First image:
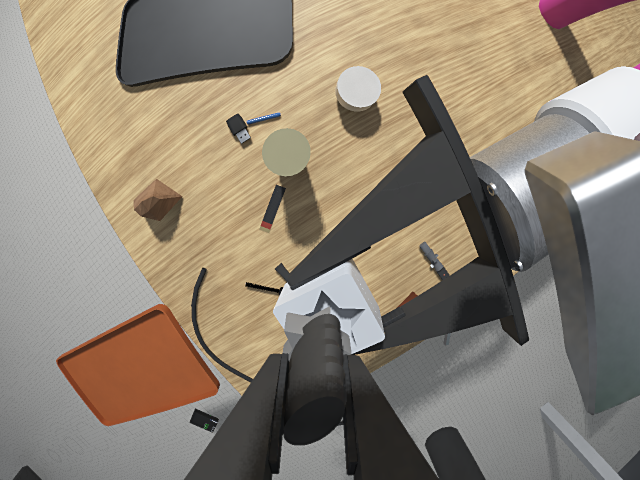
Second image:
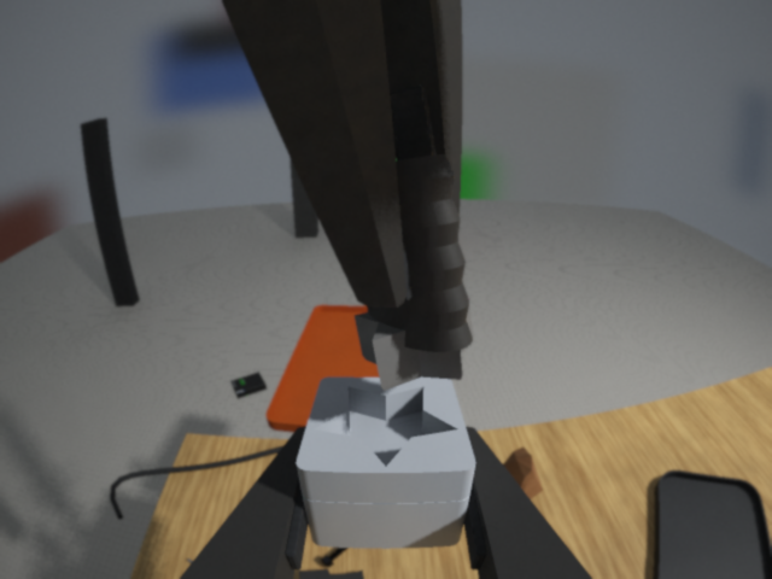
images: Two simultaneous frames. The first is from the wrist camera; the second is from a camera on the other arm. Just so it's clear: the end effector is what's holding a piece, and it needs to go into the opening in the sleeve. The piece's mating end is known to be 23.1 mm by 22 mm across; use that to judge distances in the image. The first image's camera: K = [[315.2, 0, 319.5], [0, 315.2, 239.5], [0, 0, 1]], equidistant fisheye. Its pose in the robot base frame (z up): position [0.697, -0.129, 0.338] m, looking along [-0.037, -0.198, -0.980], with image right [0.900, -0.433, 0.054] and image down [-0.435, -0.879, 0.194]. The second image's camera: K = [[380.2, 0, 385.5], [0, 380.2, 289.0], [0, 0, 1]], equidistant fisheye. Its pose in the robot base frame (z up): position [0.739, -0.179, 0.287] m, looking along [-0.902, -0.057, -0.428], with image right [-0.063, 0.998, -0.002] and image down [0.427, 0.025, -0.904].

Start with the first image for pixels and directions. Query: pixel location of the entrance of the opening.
(329, 325)

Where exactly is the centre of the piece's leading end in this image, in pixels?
(314, 331)

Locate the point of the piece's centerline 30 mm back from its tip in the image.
(312, 400)

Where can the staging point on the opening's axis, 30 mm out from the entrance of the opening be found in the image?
(324, 375)

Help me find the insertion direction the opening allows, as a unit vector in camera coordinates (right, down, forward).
[0.08, -0.26, 0.96]

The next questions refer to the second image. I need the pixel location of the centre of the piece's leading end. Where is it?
(419, 361)

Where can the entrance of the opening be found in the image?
(385, 417)

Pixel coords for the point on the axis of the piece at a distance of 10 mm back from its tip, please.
(412, 314)

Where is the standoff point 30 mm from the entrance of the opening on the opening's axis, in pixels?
(385, 277)

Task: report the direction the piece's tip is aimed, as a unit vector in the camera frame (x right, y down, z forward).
[0.16, 0.94, 0.29]

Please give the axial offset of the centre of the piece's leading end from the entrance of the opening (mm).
12.5 mm

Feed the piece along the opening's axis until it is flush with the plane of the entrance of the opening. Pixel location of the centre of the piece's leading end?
(417, 412)

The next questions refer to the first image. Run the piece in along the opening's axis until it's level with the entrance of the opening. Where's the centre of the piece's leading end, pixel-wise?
(317, 313)

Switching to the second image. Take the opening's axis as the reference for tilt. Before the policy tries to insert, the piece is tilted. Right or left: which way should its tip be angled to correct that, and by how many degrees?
Left, 9 degrees

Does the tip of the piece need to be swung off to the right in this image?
No.

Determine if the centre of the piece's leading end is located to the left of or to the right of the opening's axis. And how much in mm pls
right, 6.5 mm

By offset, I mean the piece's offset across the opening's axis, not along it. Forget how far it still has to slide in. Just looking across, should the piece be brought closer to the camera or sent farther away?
closer

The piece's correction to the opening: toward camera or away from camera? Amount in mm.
Toward camera, 2.0 mm.
